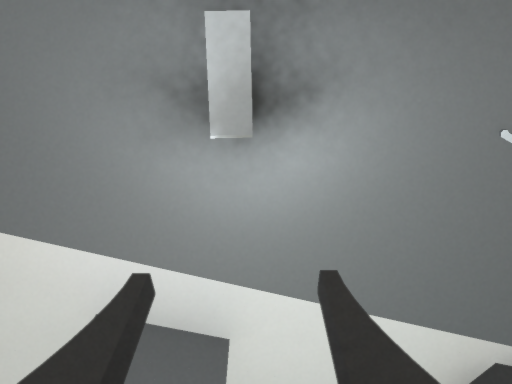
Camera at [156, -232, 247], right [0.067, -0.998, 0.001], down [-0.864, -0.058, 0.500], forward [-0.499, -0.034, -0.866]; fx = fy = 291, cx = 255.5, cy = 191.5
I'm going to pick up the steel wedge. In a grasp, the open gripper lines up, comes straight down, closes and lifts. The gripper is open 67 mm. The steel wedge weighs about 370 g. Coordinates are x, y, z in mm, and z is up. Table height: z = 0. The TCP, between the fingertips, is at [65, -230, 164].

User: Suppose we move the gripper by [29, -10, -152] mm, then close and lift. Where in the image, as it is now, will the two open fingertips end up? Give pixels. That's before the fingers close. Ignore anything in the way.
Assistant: [218, 113] and [301, 112]

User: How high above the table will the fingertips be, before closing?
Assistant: 11 mm

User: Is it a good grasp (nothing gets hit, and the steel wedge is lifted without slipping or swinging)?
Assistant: No.
